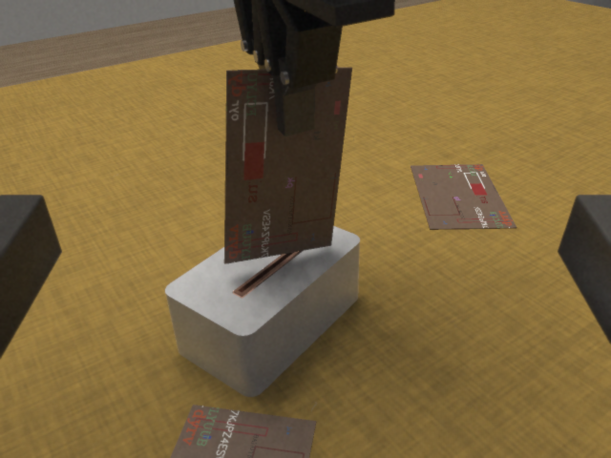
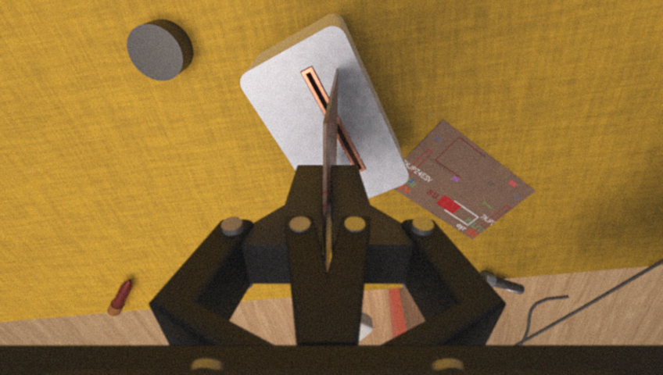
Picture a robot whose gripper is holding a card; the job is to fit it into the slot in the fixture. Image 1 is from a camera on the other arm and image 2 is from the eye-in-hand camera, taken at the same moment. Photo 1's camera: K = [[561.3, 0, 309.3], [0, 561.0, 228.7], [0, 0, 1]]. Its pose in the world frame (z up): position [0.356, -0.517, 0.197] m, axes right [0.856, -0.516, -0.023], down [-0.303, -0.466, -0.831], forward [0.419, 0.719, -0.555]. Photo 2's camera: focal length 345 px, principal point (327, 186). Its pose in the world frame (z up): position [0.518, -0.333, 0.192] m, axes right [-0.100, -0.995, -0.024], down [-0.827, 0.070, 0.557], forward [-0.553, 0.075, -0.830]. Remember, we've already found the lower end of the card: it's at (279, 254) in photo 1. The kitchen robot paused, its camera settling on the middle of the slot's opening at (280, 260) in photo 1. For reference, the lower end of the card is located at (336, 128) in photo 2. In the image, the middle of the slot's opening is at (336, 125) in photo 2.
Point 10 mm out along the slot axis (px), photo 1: (279, 243)
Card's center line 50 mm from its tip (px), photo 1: (286, 154)
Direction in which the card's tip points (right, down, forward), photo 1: [-0.08, 0.87, 0.48]
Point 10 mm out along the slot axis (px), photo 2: (336, 134)
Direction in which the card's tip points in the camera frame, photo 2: [0.06, -0.44, 0.90]
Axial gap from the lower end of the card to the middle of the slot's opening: 3.7 mm
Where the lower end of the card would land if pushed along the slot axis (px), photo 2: (336, 125)
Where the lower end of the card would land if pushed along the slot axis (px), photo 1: (280, 260)

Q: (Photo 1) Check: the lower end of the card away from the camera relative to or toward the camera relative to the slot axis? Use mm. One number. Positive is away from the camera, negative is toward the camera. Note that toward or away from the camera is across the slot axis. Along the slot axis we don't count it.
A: -0.1

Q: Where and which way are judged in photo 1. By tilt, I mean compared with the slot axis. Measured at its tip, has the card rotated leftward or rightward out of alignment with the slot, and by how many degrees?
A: Leftward, 6°

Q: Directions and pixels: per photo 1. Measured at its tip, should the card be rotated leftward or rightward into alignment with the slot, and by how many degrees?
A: Rightward, 6°

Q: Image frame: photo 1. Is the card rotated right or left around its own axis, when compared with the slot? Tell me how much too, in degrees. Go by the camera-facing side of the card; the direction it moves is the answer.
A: Left, 27°

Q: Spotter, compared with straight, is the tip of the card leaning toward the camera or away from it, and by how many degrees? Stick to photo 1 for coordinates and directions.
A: Toward the camera, 4°

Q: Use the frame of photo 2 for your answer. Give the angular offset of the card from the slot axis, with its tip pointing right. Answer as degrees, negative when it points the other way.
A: 2

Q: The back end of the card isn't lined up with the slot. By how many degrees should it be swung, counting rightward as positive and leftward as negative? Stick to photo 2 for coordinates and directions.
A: +2°
